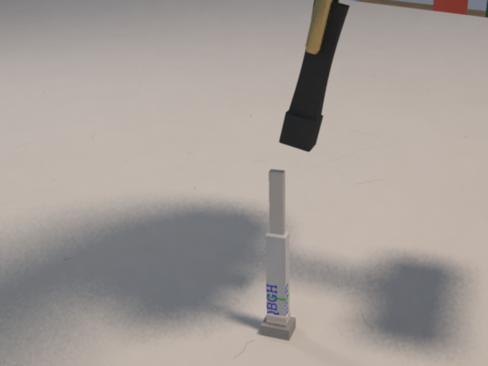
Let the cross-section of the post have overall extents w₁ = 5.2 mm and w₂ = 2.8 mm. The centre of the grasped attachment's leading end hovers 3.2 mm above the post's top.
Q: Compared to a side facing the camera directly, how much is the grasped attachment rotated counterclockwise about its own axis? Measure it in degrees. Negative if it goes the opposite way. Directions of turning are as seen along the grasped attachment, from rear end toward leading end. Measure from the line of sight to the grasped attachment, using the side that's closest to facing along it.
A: -11

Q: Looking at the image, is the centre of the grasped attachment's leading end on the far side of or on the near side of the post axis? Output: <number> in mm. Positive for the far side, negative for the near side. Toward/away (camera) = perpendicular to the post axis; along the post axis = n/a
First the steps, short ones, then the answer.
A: Leading end at [297, 143], post at [276, 171]
Gap along the axis ≈ 3.2 mm
Pushed straight on, it lands at [297, 151]
Its miss has a component of 19.6 px to the far side
Scale that way ≈ 0.96 px/mm
Offset = 19.6 / 0.96 = 20.4 mm
Final answer: 20.4

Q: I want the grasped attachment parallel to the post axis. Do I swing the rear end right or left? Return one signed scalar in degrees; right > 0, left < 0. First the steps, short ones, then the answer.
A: Leading end at [297, 143]
30 mm back along its center line: [315, 68]
If it were straight, that would be at [297, 65]
The difference has a component of 18.0 px right
At about 2.76 px/mm, that's 18.0 / 2.76 = 6.5 mm
Its rear end leans asin(6.5 / 30) = 13° that way, so its leading end points left
Final answer: -13

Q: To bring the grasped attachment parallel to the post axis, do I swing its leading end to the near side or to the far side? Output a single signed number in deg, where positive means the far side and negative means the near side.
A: -3

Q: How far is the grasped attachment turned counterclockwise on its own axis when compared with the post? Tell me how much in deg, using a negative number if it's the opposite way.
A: 0
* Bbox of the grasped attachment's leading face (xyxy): [278, 134, 316, 152]
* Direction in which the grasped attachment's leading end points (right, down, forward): [-0.19, 0.88, 0.44]
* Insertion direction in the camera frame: [0.03, 0.92, 0.39]
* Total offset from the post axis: 21.9 mm
